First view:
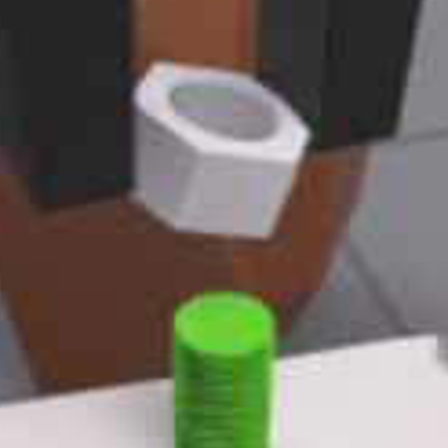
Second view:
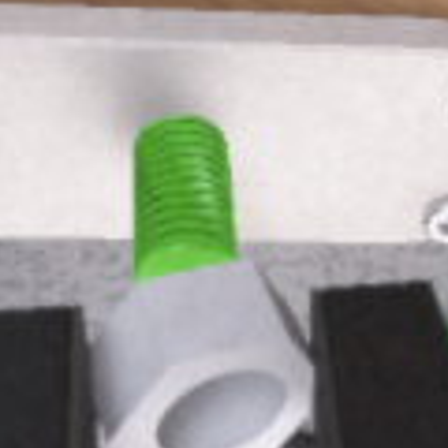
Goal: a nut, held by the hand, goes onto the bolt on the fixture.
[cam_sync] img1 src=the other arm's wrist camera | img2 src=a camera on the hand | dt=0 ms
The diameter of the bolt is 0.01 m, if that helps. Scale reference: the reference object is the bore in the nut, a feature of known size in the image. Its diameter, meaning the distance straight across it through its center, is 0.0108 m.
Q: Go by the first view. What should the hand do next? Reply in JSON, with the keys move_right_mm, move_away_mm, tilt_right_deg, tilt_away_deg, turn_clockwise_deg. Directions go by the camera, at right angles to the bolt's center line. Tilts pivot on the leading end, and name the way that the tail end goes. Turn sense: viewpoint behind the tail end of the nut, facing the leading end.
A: {"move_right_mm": 2.7, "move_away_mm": -6.3, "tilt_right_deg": -15, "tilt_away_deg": -5, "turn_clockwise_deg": 0}
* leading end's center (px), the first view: [198, 188]
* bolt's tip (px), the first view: [224, 321]
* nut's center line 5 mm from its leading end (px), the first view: [213, 143]
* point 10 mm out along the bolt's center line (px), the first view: [226, 237]
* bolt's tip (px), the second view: [187, 281]
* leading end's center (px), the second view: [187, 331]
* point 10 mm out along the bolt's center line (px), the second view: [191, 372]
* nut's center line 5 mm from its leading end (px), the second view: [207, 380]
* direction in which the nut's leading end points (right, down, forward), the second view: [-0.33, -0.61, 0.71]
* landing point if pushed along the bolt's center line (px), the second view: [182, 231]
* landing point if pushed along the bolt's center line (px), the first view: [196, 281]
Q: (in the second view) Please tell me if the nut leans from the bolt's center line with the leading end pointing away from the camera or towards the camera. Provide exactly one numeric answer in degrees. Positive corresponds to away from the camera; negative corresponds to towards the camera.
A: -1
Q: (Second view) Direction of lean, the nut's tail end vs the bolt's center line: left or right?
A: right
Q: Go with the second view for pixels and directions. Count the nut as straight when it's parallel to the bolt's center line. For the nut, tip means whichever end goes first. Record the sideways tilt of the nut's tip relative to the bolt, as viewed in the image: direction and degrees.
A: Left, 16°
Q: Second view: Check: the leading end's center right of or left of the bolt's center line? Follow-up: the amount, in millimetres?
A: left, 0.2 mm
